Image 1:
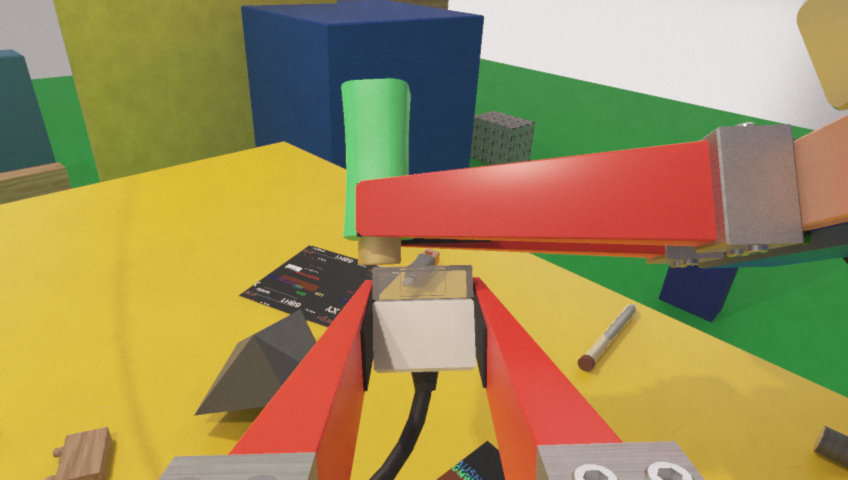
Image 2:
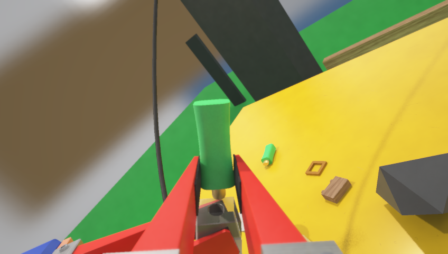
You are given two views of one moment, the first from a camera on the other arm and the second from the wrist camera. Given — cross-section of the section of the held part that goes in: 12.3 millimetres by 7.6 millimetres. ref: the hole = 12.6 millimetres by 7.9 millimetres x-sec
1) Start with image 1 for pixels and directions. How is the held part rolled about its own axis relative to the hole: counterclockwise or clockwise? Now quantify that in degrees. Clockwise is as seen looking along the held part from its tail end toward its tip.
Clockwise, 4°
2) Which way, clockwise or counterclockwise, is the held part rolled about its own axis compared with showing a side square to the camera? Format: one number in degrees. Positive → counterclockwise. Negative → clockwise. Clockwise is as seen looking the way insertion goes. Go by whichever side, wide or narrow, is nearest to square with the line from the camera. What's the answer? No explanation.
-8
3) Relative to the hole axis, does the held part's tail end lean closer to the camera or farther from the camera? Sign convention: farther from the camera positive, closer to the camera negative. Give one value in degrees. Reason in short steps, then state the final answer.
Tip at (379, 264)
50 mm back along its center line: (376, 93)
If it were straight, that would be at (377, 95)
The difference has a component of 2.6 px closer to the camera
At about 1.39 px/mm, that's 2.6 / 1.39 = 1.9 mm
Its tail end leans asin(1.9 / 50) = 2° that way, so its tip points farther from the camera
=> -2
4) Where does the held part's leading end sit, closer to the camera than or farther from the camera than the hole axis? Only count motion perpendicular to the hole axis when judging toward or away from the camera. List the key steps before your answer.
Image 1: tip at (379, 264), hole at (422, 268)
Image 2: tip at (219, 194), hole at (216, 209)
Let g be the gap along the axis, d the offset away from image 1's camera, and s the offset to the right in image 1
s ≈ -11.9 mm
In image 1 it looks 1.6 mm out along the axis: 1.0 g - 0.08 d = 1.6
In image 2 it looks 1.8 mm across the axis (right is positive): 1.0 d + 0.1 s = 1.8
Solving: g = 1.8 mm, d = 3.0 mm
=> Farther
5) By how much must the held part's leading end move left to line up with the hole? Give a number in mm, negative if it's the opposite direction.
-11.9
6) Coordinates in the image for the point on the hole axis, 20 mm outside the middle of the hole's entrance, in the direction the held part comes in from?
(420, 198)
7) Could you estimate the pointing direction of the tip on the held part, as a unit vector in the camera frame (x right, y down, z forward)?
[0.02, 1.00, -0.08]
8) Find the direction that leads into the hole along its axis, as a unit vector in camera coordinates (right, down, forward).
[0.03, 0.99, -0.12]
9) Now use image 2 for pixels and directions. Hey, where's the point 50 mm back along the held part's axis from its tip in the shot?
(211, 102)
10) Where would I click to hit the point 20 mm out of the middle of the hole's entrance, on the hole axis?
(214, 171)
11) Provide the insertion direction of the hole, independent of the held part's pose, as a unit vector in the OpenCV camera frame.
[0.03, 0.98, 0.21]
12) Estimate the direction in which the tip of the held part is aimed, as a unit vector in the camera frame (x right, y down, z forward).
[0.07, 0.97, 0.22]
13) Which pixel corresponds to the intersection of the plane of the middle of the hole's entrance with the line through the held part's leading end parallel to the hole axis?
(219, 197)
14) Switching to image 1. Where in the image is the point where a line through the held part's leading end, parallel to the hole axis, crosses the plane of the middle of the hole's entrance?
(379, 270)
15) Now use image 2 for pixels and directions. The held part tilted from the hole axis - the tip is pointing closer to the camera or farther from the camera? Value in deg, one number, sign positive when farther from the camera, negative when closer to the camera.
0
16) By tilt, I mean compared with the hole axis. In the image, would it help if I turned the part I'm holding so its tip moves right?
No
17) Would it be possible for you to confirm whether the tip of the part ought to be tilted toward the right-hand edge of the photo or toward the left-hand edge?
It ought to be tilted toward the left-hand edge.
